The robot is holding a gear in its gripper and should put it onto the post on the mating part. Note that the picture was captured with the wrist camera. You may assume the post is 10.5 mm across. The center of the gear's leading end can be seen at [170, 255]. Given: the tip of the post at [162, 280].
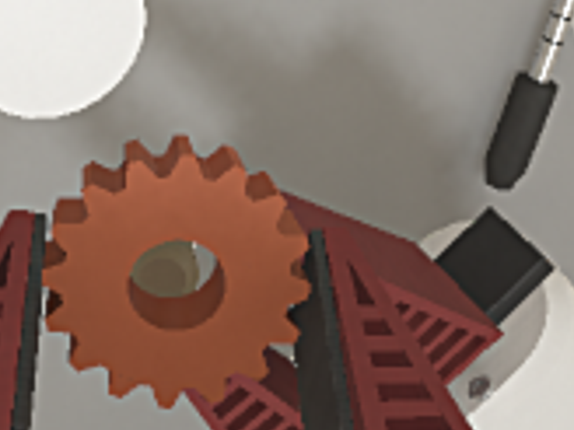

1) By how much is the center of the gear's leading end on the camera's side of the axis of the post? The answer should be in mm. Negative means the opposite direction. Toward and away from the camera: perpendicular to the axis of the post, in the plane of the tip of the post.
5.3
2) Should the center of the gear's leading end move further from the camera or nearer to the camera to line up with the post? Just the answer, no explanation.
Further
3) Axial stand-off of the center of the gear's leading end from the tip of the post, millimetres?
6.5 mm
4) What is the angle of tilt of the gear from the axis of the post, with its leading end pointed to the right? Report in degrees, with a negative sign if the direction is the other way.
0.0
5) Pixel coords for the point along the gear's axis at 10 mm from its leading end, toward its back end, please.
[175, 279]
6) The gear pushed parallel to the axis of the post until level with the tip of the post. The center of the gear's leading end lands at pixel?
[168, 242]
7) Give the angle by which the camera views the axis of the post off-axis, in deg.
18.7
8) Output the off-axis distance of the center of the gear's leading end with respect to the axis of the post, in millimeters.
5.6
